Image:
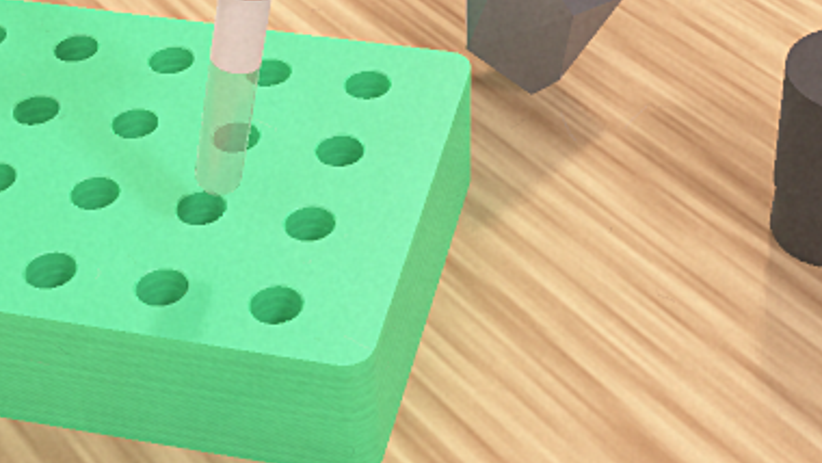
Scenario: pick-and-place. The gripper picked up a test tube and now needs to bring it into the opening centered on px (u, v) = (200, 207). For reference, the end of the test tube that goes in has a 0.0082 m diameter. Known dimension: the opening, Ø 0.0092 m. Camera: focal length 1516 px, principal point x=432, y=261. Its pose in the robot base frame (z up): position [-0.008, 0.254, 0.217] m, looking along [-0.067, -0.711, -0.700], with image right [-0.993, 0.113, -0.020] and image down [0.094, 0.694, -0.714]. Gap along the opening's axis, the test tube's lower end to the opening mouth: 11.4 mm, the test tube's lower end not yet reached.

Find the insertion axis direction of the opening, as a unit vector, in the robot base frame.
[0.00, 0.00, -1.00]
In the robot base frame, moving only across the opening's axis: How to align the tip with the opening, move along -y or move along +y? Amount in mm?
-y, 9 mm
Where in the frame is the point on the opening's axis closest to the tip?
x=192, y=159
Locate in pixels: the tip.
x=216, y=190
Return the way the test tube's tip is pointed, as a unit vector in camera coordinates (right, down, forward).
[-0.21, 0.73, 0.65]
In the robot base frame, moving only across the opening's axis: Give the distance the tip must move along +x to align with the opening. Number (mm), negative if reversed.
4
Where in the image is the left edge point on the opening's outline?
x=175, y=211
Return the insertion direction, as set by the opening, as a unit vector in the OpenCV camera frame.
[0.02, 0.71, 0.70]
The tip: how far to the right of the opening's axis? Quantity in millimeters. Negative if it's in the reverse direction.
3
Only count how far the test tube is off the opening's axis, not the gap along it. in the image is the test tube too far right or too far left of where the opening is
too far right
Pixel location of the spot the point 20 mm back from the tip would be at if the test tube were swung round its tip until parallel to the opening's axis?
x=201, y=99
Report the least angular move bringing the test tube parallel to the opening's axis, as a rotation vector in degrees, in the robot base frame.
[-1, 13, 0]
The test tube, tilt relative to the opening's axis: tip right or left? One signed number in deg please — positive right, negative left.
-13
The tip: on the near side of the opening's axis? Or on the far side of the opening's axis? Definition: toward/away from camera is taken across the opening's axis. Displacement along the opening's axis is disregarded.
near side
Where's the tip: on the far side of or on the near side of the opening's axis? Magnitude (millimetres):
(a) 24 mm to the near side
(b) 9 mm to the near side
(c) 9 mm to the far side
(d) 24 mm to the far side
b
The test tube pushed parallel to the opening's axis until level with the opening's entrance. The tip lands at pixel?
x=223, y=237
